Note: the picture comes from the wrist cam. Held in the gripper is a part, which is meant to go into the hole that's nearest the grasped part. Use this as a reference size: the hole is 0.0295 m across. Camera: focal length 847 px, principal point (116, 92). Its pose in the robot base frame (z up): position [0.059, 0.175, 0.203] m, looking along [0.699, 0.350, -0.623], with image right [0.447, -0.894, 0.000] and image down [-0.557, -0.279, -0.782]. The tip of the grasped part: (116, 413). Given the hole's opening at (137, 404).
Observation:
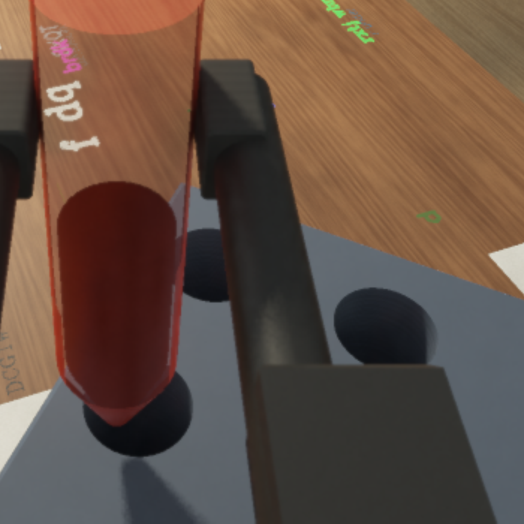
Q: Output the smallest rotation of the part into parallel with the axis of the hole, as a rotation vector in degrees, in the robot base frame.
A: [0, 0, 0]
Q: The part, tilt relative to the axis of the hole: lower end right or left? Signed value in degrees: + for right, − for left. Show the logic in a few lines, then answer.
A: Lower end at (116, 413)
50 mm back along its center line: (116, 287)
If it were straight, that would be at (116, 287)
The difference has a component of 0.0 px right
At about 4.6 px/mm, that's 0.0 / 4.6 = 0.0 mm
Its back end leans asin(0.0 / 50) = 0° that way
Answer: 0
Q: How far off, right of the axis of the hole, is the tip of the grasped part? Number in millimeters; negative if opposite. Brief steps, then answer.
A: Lower end at (116, 413), hole at (137, 404)
Gap along the axis ≈ 8.1 mm
Pushed straight in, it lands at (116, 430)
Its miss has a component of 20.7 px left
Scale that way ≈ 3.79 px/mm
Offset = 20.7 / 3.79 = 5.5 mm
Answer: -5.5
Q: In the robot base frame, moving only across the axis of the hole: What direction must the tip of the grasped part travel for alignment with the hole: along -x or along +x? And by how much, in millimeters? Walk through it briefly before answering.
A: Move right ≈ 5.5 mm, along [0.43, -0.90, 0.00]
Move farther from the camera ≈ 7.5 mm, along [0.90, 0.43, 0.00]
x: 5.5 × 0.43 + 7.5 × 0.9 = 9.1 mm
Answer: +x, 9.1 mm
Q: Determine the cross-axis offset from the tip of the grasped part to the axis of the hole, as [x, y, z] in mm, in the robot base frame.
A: [9.1, -1.7, 0.0]
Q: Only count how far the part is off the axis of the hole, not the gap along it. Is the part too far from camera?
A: No
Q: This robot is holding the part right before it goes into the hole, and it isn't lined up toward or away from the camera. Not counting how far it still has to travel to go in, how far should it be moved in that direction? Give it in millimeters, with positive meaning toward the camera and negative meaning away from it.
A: -7.5 mm
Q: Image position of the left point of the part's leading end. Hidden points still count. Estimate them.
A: (102, 412)
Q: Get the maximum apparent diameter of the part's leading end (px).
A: 28 px
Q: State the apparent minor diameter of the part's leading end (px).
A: 26 px
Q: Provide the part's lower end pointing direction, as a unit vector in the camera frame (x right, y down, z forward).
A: [0.00, 0.78, 0.62]
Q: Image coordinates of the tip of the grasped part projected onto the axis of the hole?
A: (138, 387)
